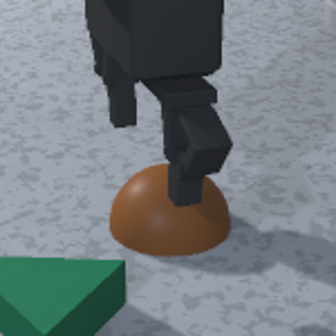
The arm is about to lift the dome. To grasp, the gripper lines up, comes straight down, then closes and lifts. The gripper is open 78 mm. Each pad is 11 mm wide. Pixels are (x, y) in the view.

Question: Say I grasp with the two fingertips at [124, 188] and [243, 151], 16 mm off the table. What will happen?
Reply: A finger hits the dome on the way in.
